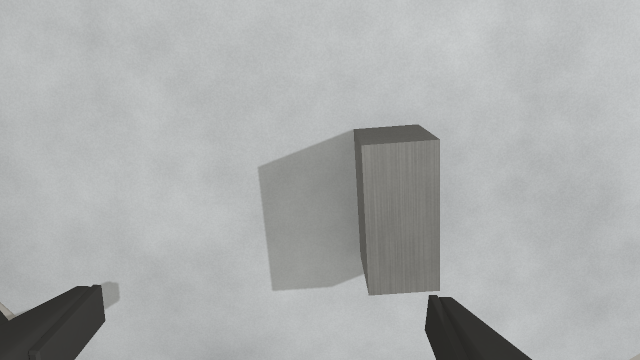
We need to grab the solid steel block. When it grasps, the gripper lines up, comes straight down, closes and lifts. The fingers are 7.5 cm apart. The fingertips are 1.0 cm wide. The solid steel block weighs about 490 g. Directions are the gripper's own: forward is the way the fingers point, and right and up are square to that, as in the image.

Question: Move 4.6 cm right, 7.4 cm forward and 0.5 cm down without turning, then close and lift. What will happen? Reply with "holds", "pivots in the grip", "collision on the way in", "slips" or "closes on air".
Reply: holds
